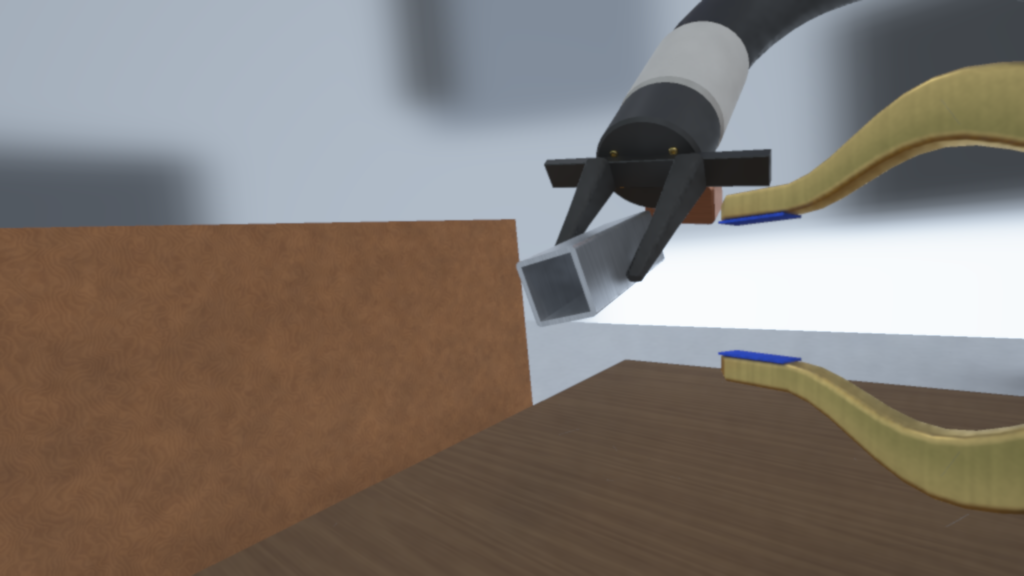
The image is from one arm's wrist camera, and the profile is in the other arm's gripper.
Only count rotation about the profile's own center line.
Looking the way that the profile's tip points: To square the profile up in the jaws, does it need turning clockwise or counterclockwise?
Counterclockwise
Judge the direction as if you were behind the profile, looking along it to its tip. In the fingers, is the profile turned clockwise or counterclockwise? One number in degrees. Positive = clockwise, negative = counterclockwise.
19
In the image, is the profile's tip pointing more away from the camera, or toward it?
Toward
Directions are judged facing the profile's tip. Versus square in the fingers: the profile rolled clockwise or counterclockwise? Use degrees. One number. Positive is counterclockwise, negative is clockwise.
19
